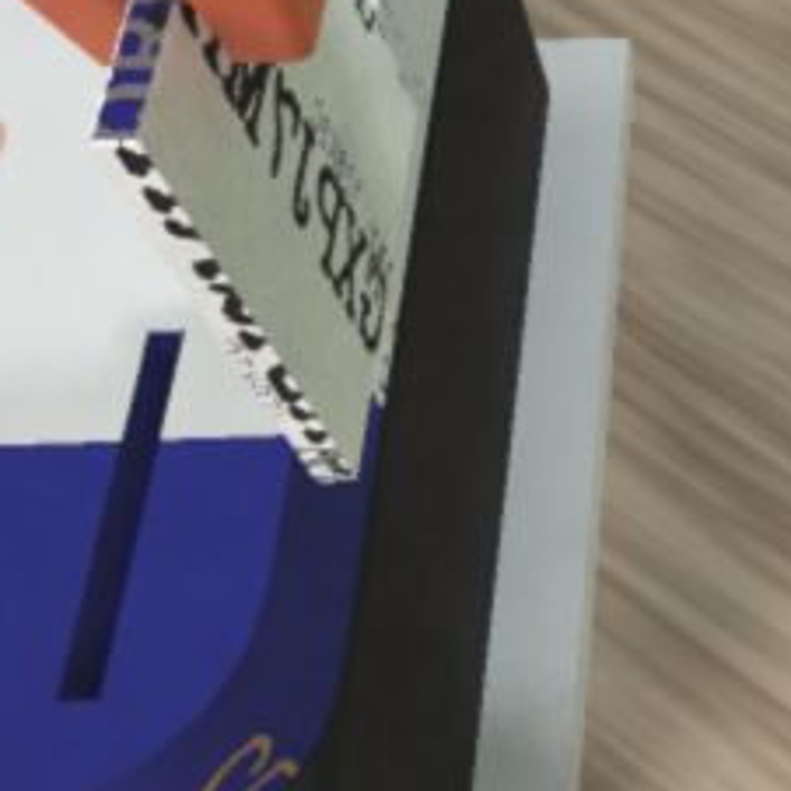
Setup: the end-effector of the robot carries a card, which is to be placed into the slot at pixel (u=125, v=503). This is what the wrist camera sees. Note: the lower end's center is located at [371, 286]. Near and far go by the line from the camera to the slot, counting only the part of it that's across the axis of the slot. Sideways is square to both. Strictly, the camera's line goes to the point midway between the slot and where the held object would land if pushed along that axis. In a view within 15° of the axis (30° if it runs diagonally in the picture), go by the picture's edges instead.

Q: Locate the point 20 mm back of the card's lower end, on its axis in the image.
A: [263, 79]
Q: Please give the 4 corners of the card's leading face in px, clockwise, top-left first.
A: [382, 116], [417, 115], [357, 481], [318, 482]
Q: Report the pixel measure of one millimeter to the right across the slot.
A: 18.0
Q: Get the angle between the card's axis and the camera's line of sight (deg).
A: 34 deg
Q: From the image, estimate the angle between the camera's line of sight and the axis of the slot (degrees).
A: 33 deg
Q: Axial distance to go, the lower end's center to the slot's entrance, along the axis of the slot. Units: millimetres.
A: 16 mm
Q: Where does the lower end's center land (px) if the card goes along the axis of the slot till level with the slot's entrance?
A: [434, 407]
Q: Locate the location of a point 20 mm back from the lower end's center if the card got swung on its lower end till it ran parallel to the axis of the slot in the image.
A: [263, 80]
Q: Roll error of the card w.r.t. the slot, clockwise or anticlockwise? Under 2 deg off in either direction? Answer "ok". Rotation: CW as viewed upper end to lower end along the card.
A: ok
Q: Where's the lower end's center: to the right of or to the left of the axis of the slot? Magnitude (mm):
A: Right, 18 mm
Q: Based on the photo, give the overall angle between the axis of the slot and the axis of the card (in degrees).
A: 0 deg
